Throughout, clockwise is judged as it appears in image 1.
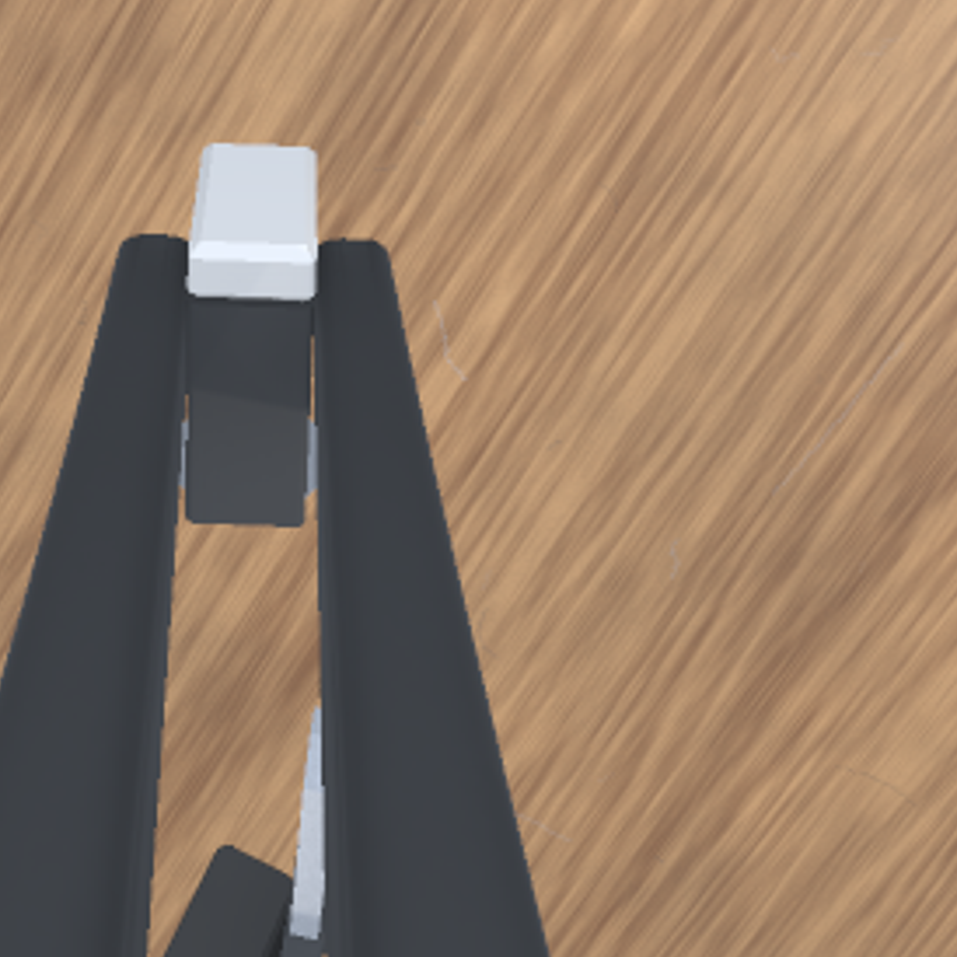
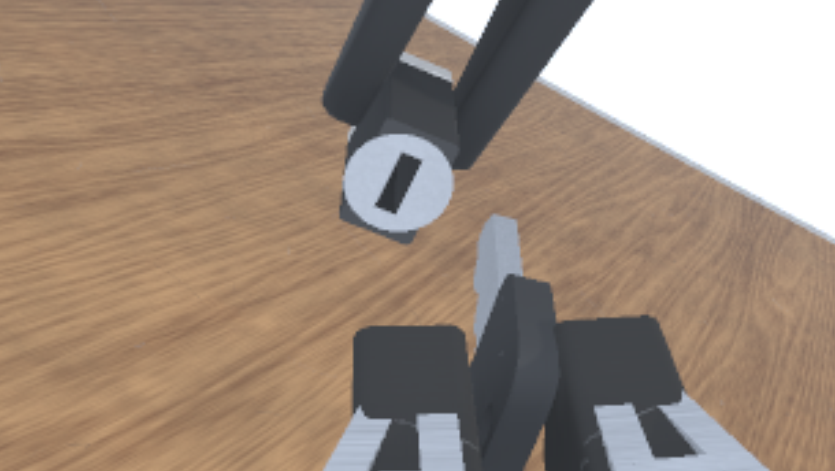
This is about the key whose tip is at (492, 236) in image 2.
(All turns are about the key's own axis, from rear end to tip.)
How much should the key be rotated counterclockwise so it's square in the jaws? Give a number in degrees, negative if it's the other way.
-16
